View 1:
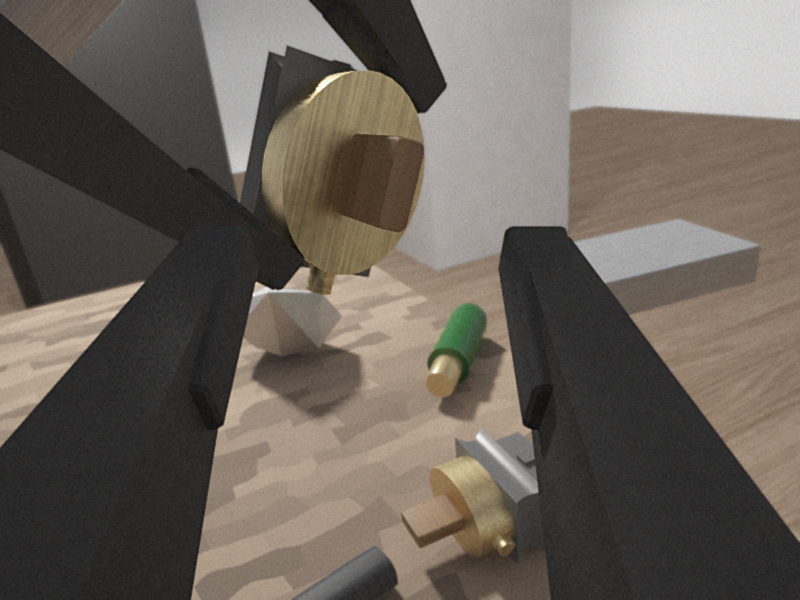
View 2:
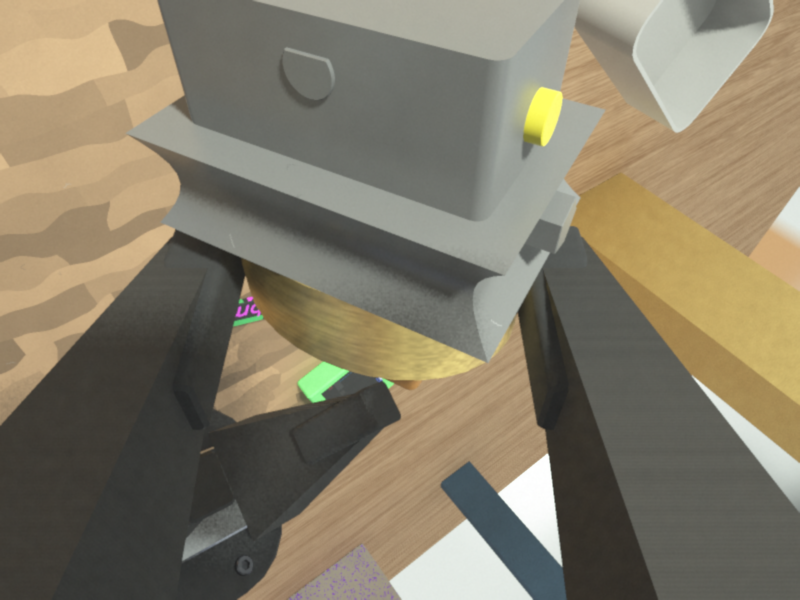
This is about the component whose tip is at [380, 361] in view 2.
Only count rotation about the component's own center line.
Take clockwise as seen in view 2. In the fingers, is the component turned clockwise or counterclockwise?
clockwise
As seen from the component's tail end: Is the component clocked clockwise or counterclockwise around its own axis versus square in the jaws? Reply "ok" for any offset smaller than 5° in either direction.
clockwise
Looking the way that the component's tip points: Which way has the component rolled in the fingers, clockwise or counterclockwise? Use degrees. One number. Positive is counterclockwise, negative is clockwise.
-29
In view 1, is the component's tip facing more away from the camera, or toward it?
toward
